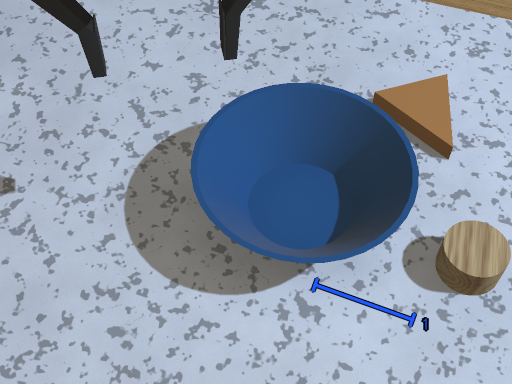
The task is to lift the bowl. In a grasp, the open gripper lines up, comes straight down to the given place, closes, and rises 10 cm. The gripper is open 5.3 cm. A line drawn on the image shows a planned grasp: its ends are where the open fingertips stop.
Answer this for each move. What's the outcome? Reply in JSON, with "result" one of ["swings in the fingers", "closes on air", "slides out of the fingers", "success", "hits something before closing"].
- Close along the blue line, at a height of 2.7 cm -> {"result": "hits something before closing"}
